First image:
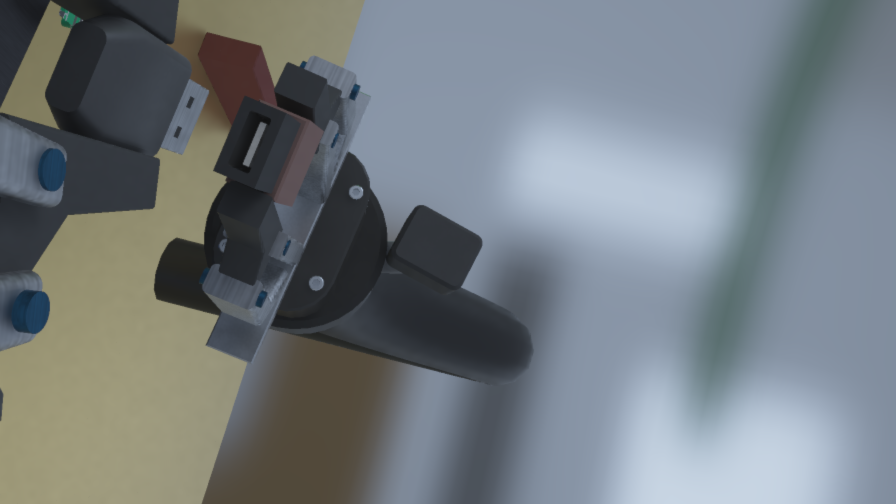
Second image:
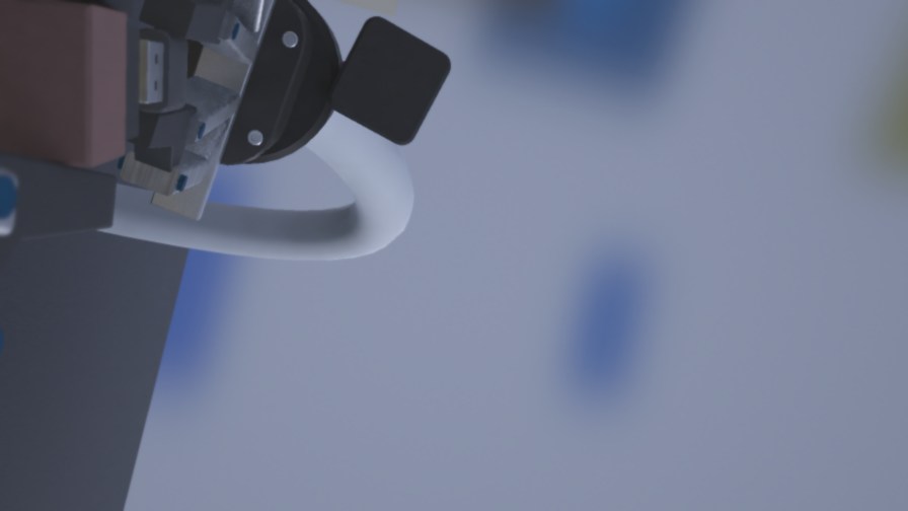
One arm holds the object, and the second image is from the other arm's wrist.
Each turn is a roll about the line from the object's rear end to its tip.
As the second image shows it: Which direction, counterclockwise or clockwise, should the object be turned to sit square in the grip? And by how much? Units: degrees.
16 degrees clockwise
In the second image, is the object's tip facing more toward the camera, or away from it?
toward
